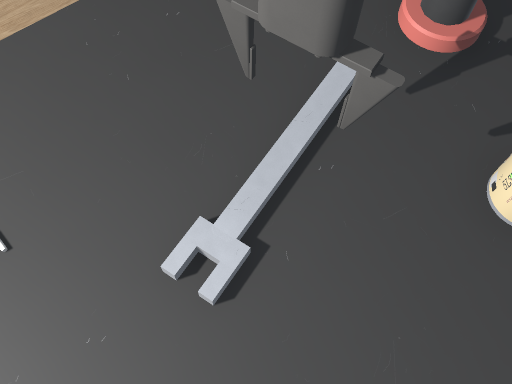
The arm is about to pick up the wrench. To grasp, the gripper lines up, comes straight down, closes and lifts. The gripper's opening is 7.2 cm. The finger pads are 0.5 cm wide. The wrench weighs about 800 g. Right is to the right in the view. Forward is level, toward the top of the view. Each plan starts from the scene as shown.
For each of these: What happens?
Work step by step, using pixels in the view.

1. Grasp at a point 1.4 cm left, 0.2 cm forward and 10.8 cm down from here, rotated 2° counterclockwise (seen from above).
Open fingertips: (235, 151) and (303, 188)
Their height above the table: 0.3 cm
Way in: clear.
The fingers overlap it by 1.1 cm from their tips.
Width at the pads: 2.3 cm
Once gripped, the pads press on it head-on.
Weight: about 800 g
Center of mass: (271, 171), 0.2 cm horizontally from the middle of where it's gripped
The pads can hold that.
Answer: It's held firmly, and lifts cleanly.

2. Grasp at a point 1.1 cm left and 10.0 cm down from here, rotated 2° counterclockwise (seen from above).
Open fingertips: (238, 150) and (307, 187)
Their height above the table: 1.0 cm
Way in: clear.
The fingers overlap it by 0.4 cm from their tips.
Width at the pads: 2.2 cm
Once gripped, the pads press on it head-on.
Weight: about 800 g
Center of mass: (271, 171), 0.2 cm horizontally from the middle of where it's gripped
The pads can hold that.
Answer: It's held firmly, and lifts cleanly.

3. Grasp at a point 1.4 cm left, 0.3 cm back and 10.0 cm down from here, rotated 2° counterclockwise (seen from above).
Open fingertips: (236, 152) and (305, 190)
Their height above the table: 1.0 cm
Way in: clear.
The fingers overlap it by 0.4 cm from their tips.
Width at the pads: 2.3 cm
Once gripped, the pads press on it head-on.
Weight: about 800 g
Center of mass: (271, 171), 0.3 cm horizontally from the middle of where it's gripped
The pads can hold that.
Answer: It's held firmly, and lifts cleanly.

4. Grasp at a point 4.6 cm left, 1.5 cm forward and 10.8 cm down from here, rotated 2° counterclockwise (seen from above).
Open fingertips: (202, 140) and (267, 176)
Their height above the table: 0.2 cm
Way in: a finger hits the wrench at (267, 172).
Answer: A finger hits the wrench on the way in.

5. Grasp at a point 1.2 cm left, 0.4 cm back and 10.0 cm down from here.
Open fingertips: (239, 152) and (306, 192)
Their height above the table: 1.0 cm
Way in: clear.
The fingers overlap it by 0.4 cm from their tips.
Width at the pads: 2.2 cm
Once gripped, the pads press on it head-on.
Weight: about 800 g
Center of mass: (271, 171), 0.3 cm horizontally from the middle of where it's gripped
The pads can hold that.
Answer: It's held firmly, and lifts cleanly.
